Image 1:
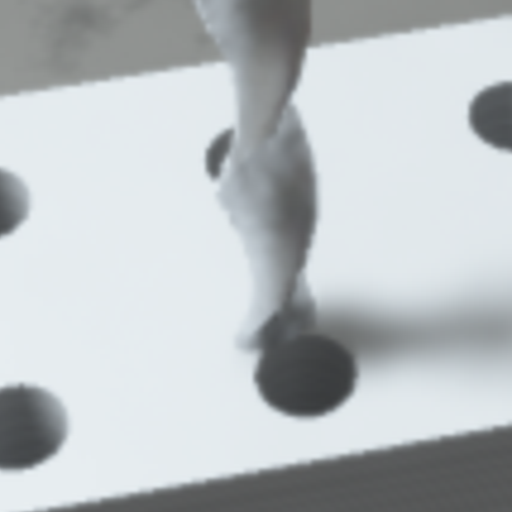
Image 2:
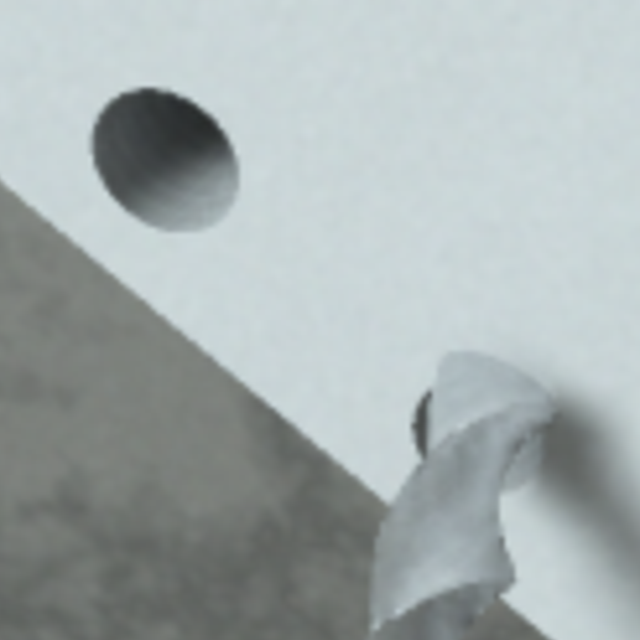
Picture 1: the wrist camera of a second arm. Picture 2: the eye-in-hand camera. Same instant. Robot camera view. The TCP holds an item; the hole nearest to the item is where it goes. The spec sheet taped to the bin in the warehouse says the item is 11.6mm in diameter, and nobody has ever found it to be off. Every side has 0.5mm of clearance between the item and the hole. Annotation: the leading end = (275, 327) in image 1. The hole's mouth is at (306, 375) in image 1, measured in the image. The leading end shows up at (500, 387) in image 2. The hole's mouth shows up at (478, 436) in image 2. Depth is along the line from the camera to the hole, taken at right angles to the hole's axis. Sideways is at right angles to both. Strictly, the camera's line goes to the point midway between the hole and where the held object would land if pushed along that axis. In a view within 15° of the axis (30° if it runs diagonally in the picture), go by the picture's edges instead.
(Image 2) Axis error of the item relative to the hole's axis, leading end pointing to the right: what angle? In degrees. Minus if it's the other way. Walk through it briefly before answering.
Leading end at (500, 387)
30 mm back along its center line: (449, 554)
If it were straight, that would be at (449, 554)
The difference has a component of 0.0 px to the right
At about 12.52 px/mm, that's 0.0 / 12.52 = 0.0 mm
Its rear end leans asin(0.0 / 30) = 0° that way
Final answer: 0
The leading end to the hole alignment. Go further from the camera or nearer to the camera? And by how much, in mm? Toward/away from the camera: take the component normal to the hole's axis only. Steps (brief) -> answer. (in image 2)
Image 2: leading end at (500, 387), hole at (478, 436)
Image 1: leading end at (275, 327), hole at (306, 375)
Let g be the gap along the axis, d the offset away from image 2's camera, and s the offset to the right in image 2
s ≈ 0.6 mm
In image 2 it looks -4.9 mm out along the axis: 0.49 g + 0.87 d = -4.9
In image 1 it looks 6.1 mm out along the axis: 0.58 g - 0.67 d + 0.46 s = 6.1
Solving: g = 2.1 mm, d = -6.8 mm
Final answer: 6.8 mm further
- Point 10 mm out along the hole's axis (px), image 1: (303, 325)
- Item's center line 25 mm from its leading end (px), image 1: (266, 191)
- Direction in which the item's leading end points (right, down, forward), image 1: [0.00, 0.51, 0.86]
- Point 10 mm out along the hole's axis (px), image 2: (462, 488)
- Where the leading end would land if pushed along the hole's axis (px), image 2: (503, 377)
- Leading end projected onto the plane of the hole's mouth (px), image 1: (276, 337)
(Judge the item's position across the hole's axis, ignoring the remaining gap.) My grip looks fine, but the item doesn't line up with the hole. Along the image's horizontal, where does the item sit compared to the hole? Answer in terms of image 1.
To the left of it.
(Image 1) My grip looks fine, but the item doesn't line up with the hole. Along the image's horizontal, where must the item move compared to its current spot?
To the right of it.
